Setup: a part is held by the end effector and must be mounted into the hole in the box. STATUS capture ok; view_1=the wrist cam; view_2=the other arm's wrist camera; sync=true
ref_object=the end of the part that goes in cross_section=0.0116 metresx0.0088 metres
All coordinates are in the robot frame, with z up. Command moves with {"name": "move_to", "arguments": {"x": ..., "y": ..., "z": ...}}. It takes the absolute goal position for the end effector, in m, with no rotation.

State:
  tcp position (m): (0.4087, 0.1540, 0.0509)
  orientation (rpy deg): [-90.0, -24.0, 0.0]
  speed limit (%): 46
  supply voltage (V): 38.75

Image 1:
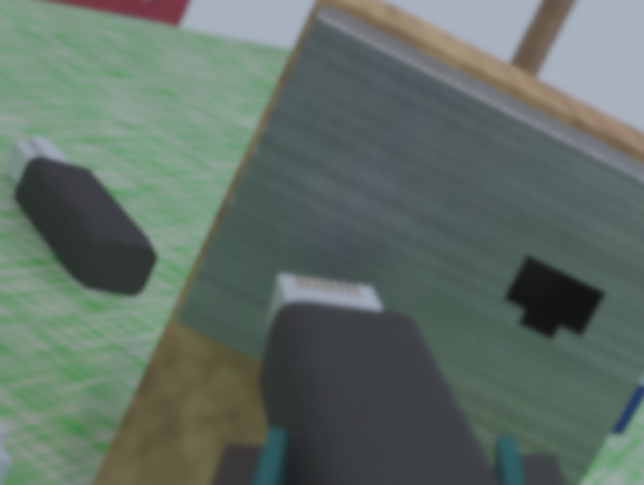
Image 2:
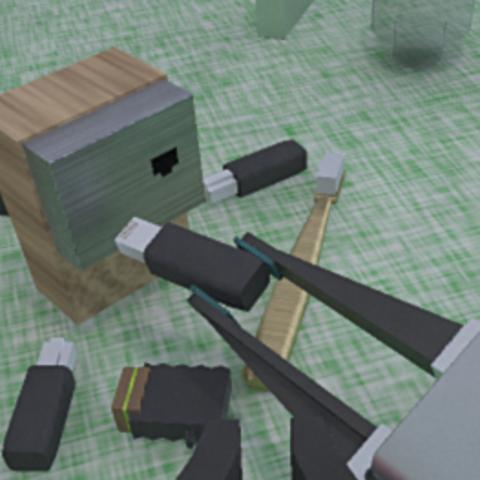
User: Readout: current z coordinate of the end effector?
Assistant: 0.0509 m

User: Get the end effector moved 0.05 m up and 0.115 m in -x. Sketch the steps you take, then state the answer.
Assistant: Now at (0.4087, 0.1540, 0.0509)
Move by (-0.1150, 0.0000, 0.0500)
x: 0.4087 - 0.1150 = 0.2937
y: 0.1540 + 0.0000 = 0.1540
z: 0.0509 + 0.0500 = 0.1009
Answer: {"name": "move_to", "arguments": {"x": 0.2937, "y": 0.1540, "z": 0.1009}}

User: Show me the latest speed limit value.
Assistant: 46%
